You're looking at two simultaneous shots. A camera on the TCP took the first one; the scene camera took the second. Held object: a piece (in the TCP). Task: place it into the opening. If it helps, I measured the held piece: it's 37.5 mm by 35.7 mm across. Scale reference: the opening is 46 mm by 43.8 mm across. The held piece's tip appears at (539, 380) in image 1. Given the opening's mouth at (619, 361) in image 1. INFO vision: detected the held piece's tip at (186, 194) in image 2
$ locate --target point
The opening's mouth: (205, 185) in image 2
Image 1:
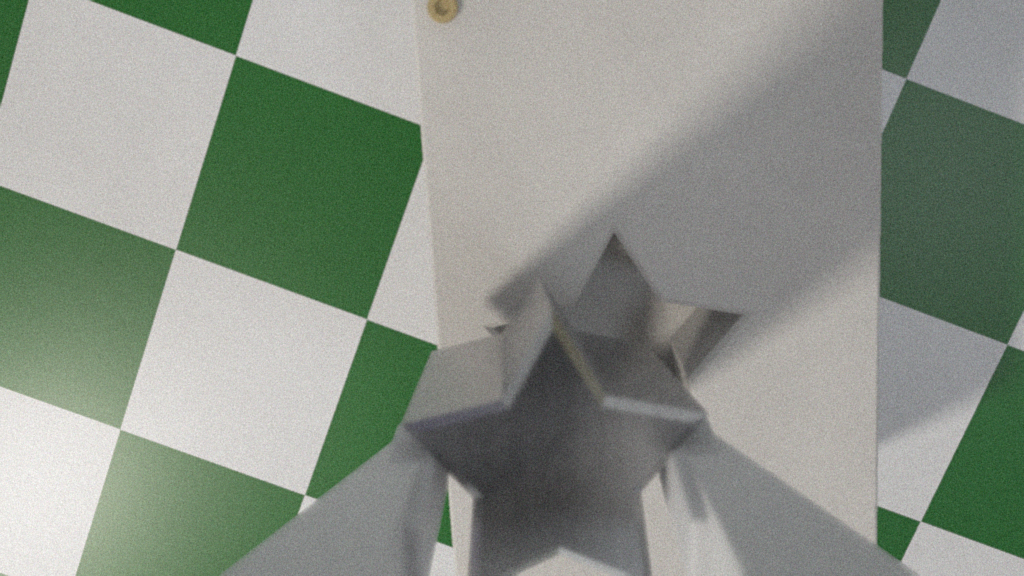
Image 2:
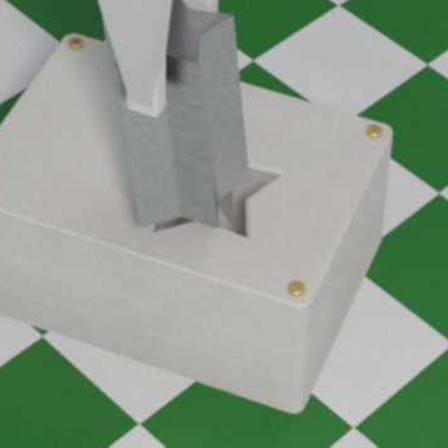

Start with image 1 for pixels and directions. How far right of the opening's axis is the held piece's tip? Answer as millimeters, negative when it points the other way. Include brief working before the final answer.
Leading end at (539, 380), opening at (619, 361)
Gap along the axis ≈ 10.4 mm
Pushed straight in, it lands at (539, 364)
Its miss has a component of 79.5 px left
Scale that way ≈ 5.4 px/mm
Offset = 79.5 / 5.4 = 14.7 mm
=> -14.7

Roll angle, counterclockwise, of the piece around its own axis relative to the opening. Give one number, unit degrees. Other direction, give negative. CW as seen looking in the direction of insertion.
-1

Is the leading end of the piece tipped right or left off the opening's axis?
Left

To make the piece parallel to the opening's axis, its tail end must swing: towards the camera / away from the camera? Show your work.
Leading end at (539, 380)
50 mm back along its center line: (551, 444)
If it were straight, that would be at (539, 488)
The difference has a component of 41.1 px towards the camera
At about 7.05 px/mm, that's 41.1 / 7.05 = 5.8 mm
Its tail end leans asin(5.8 / 50) = 7° that way, so its leading end points away from the camera
=> Away
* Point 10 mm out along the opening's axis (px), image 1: (623, 376)
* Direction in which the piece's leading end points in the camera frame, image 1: [0.00, -0.10, 1.00]
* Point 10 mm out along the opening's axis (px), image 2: (205, 162)
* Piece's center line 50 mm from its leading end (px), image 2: (169, 64)
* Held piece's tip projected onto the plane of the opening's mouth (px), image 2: (186, 218)
